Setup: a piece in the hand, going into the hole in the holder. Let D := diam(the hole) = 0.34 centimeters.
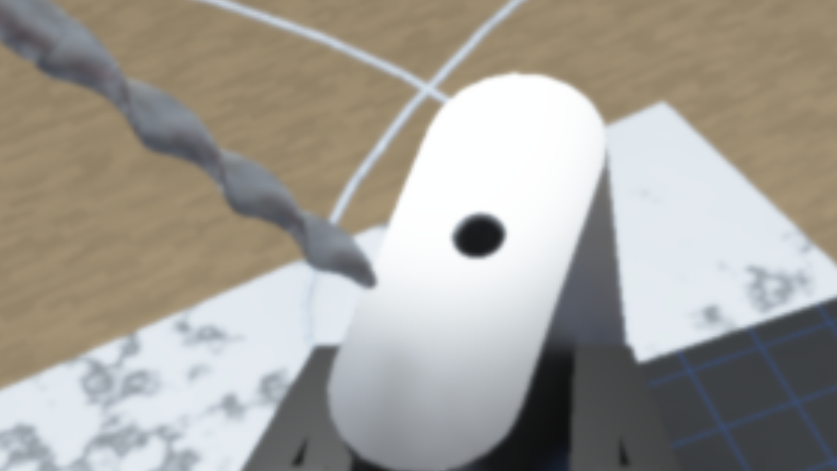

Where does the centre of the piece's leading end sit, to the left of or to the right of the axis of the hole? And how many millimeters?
Left, 8 mm

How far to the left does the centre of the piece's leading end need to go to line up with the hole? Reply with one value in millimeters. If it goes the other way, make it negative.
-8

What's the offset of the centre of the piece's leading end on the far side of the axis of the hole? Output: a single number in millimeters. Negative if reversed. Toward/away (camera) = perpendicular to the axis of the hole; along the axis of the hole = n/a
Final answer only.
-4

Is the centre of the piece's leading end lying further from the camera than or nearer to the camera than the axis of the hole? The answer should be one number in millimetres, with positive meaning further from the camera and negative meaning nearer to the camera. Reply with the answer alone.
-4

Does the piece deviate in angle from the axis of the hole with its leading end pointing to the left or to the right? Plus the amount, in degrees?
Right, 21.2 degrees

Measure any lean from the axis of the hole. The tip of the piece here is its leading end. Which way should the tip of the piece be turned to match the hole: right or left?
Left

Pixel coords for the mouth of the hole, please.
[478, 235]

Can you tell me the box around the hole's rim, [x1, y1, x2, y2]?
[455, 215, 502, 255]

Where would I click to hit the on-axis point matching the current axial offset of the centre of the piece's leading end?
[467, 188]

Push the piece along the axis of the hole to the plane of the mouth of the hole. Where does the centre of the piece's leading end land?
[379, 318]
